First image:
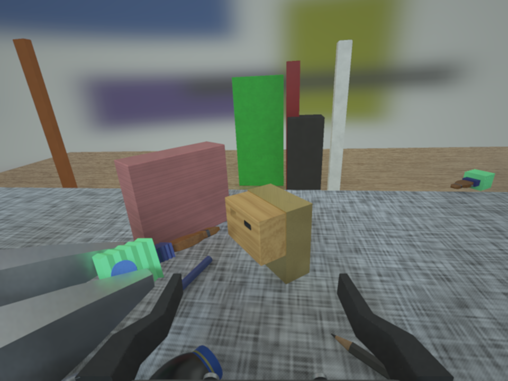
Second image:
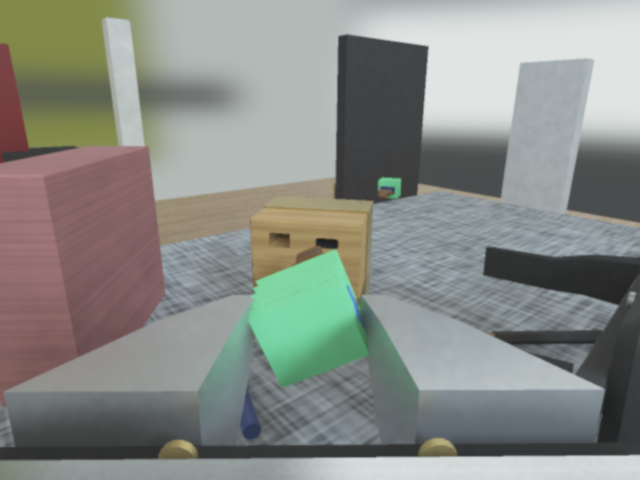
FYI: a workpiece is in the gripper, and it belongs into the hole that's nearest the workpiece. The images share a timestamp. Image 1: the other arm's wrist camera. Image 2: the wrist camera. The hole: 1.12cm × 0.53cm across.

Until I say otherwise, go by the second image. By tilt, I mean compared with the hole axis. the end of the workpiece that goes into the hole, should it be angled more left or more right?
right
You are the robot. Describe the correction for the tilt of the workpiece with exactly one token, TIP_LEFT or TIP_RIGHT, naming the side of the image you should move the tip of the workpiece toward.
TIP_RIGHT
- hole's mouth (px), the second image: (326, 243)
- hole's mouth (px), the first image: (247, 225)
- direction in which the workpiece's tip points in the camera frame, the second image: [-0.02, -0.26, 0.96]
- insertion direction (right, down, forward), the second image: [0.20, -0.30, 0.93]
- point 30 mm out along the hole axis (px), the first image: (211, 237)
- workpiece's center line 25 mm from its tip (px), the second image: (309, 270)
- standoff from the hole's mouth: 23 mm
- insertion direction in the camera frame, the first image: [0.85, -0.23, 0.47]
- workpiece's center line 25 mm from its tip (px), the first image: (187, 240)
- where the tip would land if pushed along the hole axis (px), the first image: (245, 219)
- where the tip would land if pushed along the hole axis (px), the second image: (320, 235)
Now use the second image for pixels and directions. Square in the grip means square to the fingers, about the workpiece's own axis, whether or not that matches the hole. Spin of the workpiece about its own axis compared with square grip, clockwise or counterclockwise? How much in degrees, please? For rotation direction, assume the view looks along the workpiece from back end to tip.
23° counterclockwise
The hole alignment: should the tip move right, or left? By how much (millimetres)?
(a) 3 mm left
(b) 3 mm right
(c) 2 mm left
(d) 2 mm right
b
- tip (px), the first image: (217, 228)
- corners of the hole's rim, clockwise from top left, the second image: (315, 237), (338, 239), (338, 249), (315, 247)
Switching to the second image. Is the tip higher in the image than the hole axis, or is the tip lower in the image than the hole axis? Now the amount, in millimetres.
4 mm higher
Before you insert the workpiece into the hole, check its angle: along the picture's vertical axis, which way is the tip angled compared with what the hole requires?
Down
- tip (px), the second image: (310, 251)
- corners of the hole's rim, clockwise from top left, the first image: (243, 219), (251, 224), (251, 231), (244, 225)
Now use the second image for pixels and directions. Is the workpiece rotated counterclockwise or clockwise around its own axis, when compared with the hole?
counterclockwise
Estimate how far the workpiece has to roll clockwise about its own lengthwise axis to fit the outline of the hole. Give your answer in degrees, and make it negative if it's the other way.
23
